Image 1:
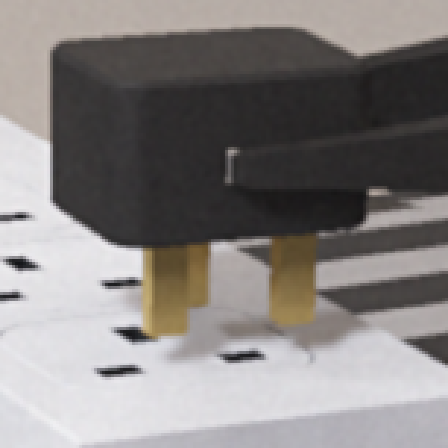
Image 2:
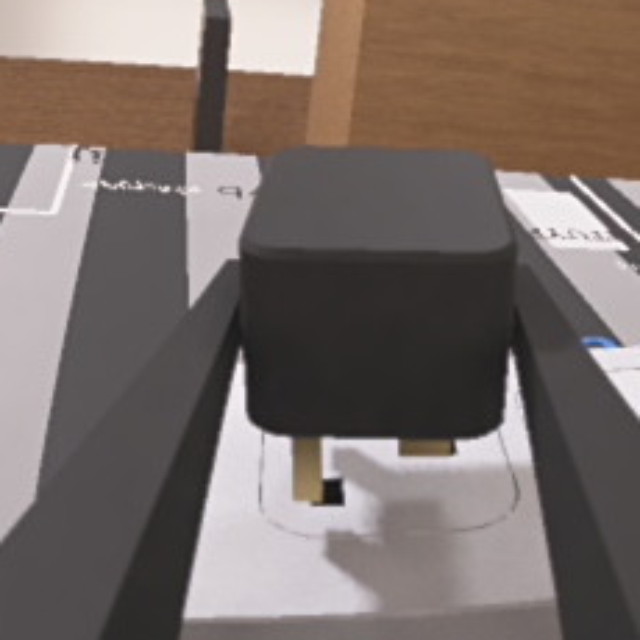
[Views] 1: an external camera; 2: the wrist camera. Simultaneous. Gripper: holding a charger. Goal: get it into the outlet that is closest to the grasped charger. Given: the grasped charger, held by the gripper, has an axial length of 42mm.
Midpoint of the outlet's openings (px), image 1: (154, 347)
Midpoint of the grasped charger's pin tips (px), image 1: (206, 313)
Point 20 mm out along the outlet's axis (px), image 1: (157, 226)
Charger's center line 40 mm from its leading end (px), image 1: (209, 67)
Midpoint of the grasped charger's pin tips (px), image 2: (374, 451)
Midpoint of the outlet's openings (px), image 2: (383, 450)
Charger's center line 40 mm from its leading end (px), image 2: (379, 207)
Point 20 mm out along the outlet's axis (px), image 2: (382, 343)
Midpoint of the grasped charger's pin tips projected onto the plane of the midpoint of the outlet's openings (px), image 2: (374, 479)
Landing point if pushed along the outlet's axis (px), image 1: (205, 345)

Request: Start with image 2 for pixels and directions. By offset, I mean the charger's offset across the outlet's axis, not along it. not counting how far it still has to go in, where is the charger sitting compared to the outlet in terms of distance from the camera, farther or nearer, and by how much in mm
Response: nearer, 8.2 mm

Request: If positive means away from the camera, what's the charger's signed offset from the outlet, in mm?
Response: -8.2 mm

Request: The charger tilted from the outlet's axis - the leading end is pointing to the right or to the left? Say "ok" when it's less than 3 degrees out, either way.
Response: ok

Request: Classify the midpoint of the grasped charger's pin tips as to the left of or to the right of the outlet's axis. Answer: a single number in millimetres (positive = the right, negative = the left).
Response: -1.4

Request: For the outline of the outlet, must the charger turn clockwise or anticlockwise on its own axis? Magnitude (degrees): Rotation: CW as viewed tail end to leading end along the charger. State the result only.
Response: Anticlockwise, 4 degrees

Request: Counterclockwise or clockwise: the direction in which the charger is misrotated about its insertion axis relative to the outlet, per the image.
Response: clockwise

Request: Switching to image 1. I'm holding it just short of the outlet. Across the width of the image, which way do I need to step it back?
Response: To the left.

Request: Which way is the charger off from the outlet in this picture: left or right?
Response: right
